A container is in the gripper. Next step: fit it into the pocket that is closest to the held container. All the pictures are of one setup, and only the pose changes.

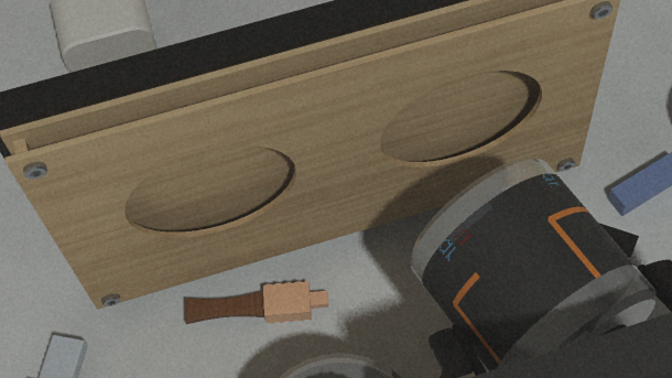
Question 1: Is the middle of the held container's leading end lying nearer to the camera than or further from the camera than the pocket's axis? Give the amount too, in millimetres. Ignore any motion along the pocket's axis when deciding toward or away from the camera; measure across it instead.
Nearer, 2.2 mm
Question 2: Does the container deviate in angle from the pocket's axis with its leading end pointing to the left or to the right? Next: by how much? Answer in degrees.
Left, 16.8°
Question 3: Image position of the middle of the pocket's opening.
[461, 121]
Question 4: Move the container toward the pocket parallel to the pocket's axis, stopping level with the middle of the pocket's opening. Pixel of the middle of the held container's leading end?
[442, 125]

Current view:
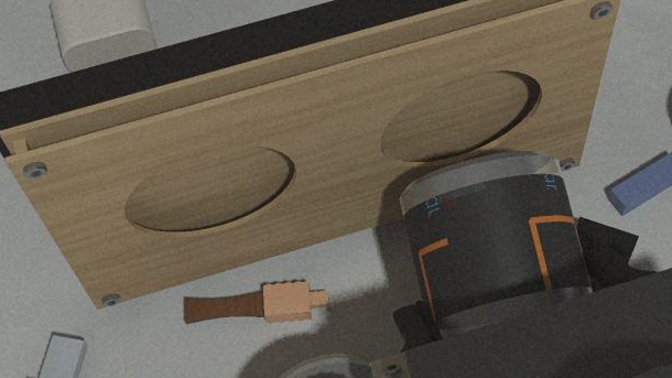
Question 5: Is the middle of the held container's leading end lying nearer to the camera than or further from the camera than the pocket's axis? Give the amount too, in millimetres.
Further, 10.1 mm
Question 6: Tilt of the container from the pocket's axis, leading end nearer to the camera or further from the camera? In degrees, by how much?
Nearer, 11.6°
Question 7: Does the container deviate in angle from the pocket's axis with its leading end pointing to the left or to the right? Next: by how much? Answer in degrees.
Right, 7.7°
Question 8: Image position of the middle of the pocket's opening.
[461, 121]
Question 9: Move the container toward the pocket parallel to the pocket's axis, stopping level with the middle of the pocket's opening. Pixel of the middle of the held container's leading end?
[462, 137]

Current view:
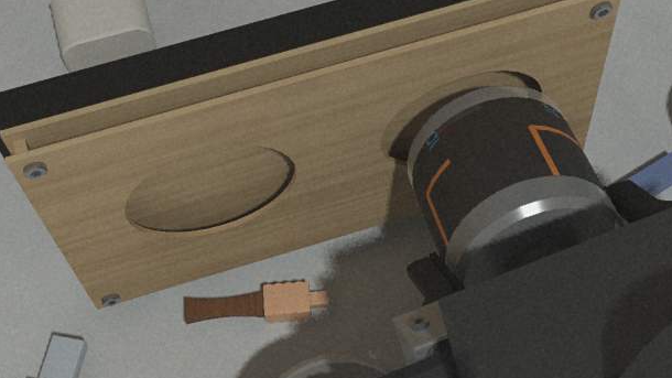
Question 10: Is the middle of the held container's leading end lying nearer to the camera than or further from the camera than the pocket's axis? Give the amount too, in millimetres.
Further, 3.6 mm
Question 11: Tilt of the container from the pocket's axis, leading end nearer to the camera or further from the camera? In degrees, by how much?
Further, 19.1°
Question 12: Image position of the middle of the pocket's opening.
[461, 121]
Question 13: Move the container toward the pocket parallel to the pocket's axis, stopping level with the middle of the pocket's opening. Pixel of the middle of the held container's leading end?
[475, 122]

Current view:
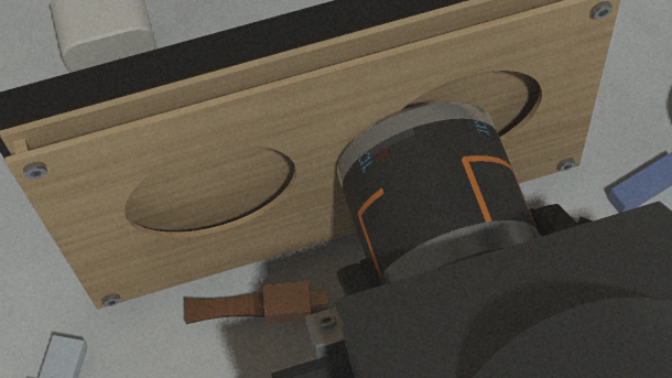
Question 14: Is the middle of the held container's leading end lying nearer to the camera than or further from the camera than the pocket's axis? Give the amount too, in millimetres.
Further, 1.8 mm
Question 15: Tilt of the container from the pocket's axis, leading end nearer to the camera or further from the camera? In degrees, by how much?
0.0°
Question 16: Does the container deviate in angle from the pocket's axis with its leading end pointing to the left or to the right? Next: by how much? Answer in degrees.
0.0°
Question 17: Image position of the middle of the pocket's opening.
[461, 121]
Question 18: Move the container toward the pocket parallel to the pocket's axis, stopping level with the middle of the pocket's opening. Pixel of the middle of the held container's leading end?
[413, 143]

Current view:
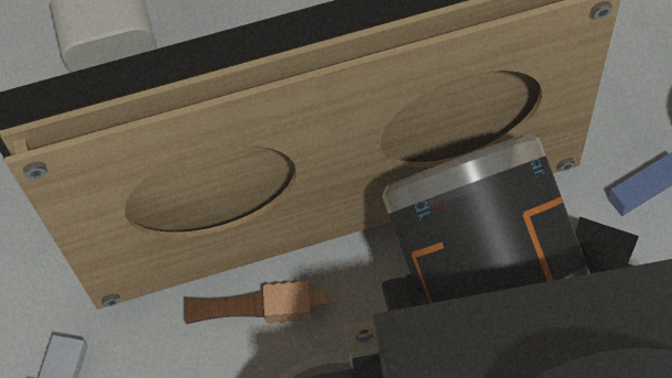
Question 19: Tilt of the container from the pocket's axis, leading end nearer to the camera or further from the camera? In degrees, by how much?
Nearer, 24.0°
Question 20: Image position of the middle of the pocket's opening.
[461, 121]
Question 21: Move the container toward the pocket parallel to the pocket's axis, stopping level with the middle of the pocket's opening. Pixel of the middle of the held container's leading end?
[444, 126]

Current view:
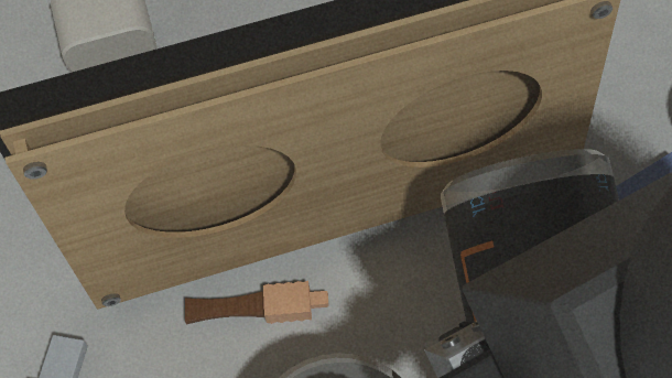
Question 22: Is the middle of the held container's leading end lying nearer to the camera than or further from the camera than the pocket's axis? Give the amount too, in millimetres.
Nearer, 4.3 mm
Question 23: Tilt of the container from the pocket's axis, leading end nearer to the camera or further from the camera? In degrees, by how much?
Nearer, 14.2°
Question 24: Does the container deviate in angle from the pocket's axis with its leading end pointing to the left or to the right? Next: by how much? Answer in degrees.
Right, 9.6°
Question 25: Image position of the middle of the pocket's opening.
[461, 121]
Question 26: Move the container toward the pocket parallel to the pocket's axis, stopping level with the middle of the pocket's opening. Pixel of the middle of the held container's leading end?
[493, 100]

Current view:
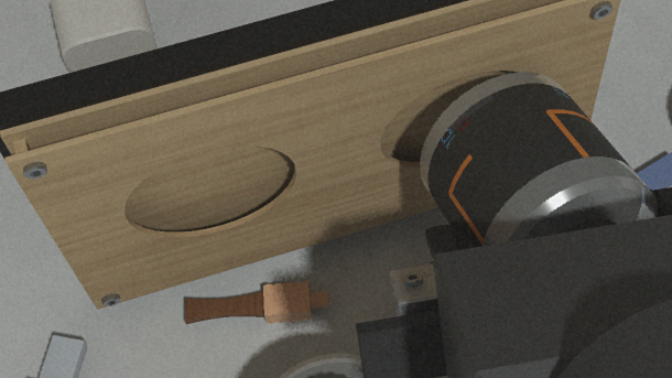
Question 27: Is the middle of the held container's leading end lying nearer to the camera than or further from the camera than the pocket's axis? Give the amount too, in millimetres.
Nearer, 3.1 mm
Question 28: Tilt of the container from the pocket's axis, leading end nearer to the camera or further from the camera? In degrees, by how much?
Further, 17.1°
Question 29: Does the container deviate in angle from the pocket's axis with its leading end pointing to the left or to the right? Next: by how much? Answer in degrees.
Left, 10.8°
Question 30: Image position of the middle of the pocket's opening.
[461, 121]
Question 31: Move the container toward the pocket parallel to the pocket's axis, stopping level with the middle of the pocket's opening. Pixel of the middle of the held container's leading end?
[481, 107]

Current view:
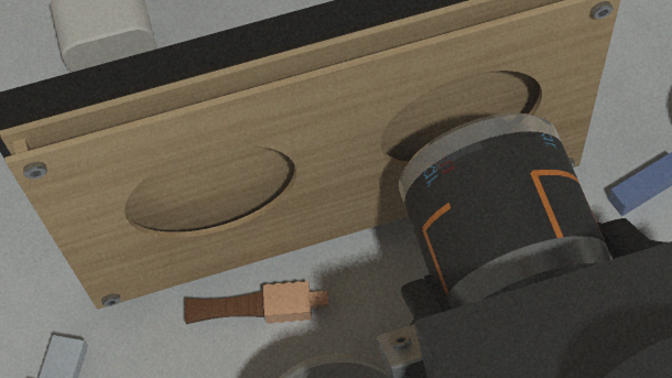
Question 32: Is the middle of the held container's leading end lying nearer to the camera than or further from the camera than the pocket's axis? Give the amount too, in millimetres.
0.0 mm
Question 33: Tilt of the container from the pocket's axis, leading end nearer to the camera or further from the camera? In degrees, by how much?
0.0°
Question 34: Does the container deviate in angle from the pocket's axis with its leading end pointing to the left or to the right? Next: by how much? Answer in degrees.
0.0°
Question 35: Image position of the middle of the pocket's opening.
[461, 121]
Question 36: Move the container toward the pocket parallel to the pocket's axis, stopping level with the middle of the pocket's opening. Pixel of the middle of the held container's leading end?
[461, 121]
